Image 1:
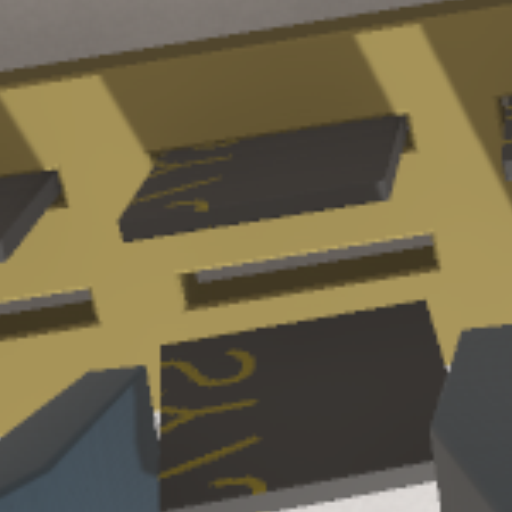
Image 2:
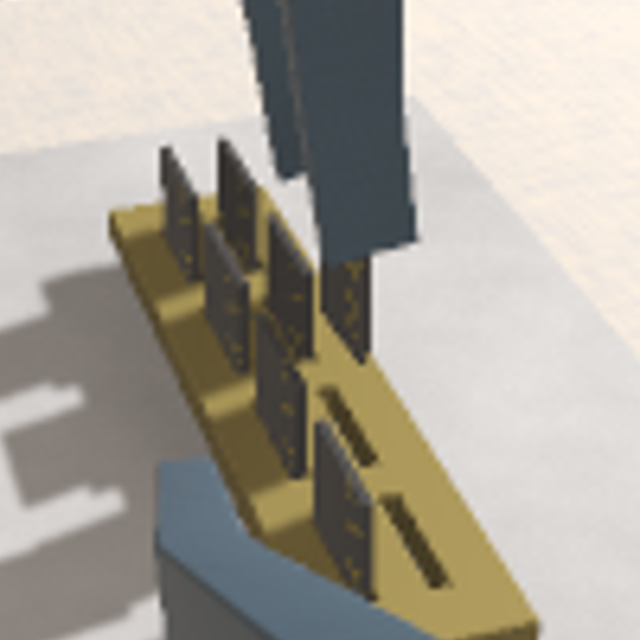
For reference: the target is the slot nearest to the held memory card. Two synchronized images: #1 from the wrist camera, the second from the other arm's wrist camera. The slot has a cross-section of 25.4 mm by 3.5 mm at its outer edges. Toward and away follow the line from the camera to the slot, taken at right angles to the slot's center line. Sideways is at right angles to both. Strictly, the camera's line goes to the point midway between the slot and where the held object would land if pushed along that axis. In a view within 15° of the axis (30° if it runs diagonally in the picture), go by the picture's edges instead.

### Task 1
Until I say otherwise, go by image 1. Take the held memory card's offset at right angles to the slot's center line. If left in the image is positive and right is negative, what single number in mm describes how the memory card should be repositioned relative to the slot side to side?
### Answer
+0.8 mm
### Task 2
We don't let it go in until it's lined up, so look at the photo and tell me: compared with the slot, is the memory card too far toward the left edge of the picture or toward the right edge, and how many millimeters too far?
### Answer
Toward the right edge, 0.8 mm
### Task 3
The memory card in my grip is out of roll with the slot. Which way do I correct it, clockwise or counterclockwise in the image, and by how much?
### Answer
Counterclockwise, by 3°.
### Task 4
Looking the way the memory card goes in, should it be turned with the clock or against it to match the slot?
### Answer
Against it
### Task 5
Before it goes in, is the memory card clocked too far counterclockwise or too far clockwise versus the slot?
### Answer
clockwise
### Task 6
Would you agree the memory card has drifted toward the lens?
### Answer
Yes
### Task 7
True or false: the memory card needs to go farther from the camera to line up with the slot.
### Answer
True
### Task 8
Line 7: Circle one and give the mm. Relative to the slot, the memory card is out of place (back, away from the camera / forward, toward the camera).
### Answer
Forward, toward the camera, 0.9 mm
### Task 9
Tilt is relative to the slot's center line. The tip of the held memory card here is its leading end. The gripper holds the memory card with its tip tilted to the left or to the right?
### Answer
The tip is tilted to the left.
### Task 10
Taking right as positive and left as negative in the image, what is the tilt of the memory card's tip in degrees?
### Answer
-10°
